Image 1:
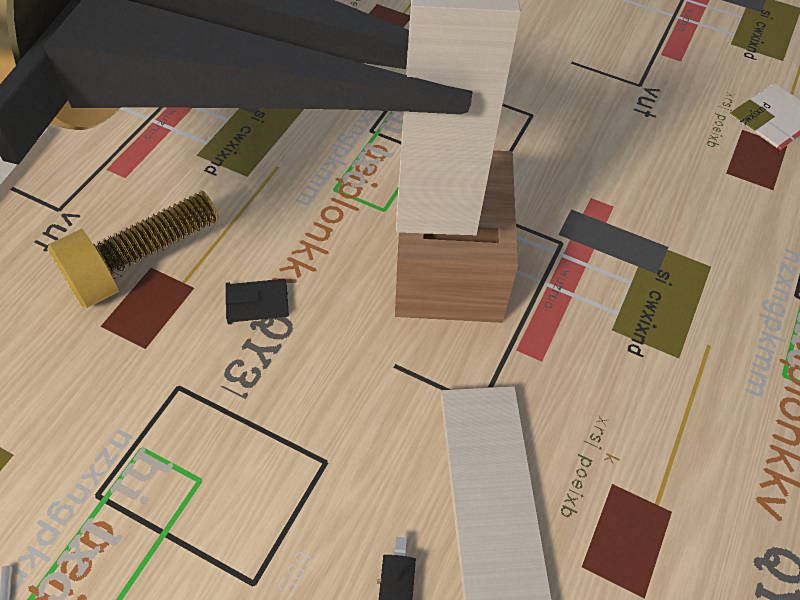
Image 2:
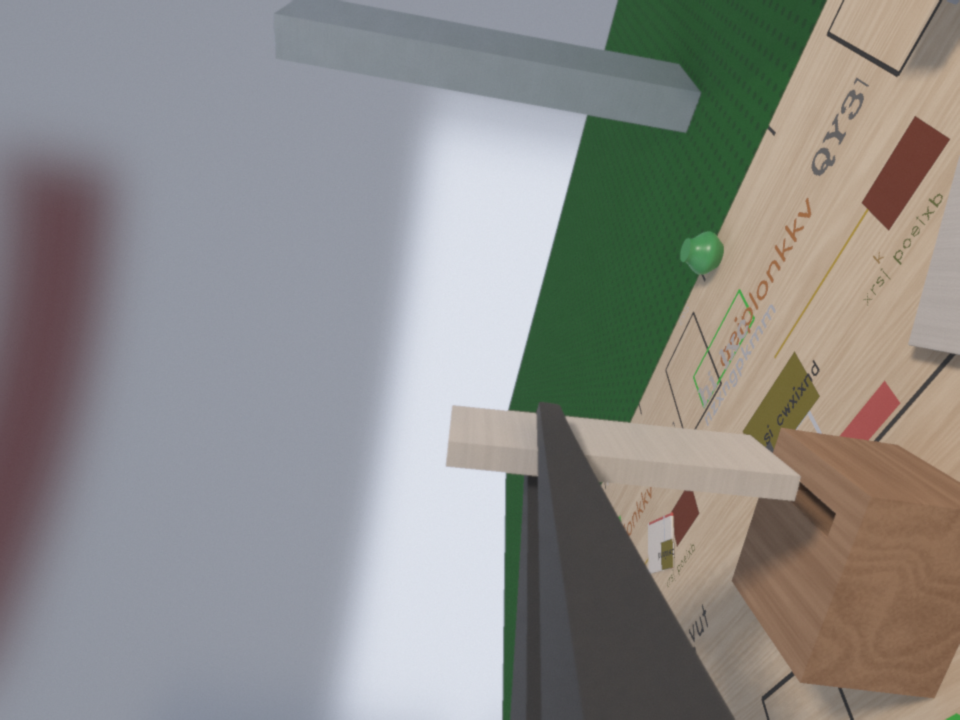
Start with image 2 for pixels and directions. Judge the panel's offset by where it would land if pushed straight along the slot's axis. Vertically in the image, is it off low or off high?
High
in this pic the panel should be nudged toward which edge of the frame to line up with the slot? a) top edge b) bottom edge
b
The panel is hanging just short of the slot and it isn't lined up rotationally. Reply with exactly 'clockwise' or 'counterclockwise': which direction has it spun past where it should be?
counterclockwise
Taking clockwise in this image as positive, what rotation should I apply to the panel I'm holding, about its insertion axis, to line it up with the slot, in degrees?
+2°
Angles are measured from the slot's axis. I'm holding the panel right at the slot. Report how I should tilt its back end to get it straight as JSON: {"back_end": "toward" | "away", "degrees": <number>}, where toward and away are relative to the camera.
{"back_end": "toward", "degrees": 2}
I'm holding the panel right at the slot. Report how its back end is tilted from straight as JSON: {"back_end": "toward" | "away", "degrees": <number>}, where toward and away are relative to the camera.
{"back_end": "away", "degrees": 2}
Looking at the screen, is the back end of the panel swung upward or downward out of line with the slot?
downward
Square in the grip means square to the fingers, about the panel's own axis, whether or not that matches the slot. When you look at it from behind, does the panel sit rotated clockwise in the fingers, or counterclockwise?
counterclockwise
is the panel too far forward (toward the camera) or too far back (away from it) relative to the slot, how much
too far forward, 15.8 mm
